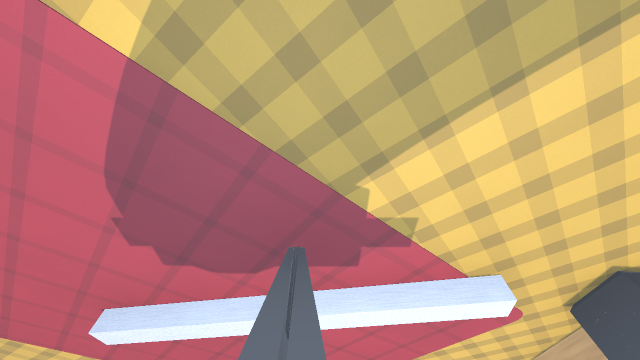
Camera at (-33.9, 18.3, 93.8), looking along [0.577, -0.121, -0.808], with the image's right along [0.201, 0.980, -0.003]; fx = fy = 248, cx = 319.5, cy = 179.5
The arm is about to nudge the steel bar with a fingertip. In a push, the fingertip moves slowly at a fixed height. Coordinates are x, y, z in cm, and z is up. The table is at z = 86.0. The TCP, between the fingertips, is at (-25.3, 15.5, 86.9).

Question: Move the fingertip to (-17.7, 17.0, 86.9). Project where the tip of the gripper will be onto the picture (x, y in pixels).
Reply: (351, 326)

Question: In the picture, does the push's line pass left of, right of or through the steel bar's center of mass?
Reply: Right of it

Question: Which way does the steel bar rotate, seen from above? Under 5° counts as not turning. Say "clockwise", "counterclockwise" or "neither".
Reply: clockwise
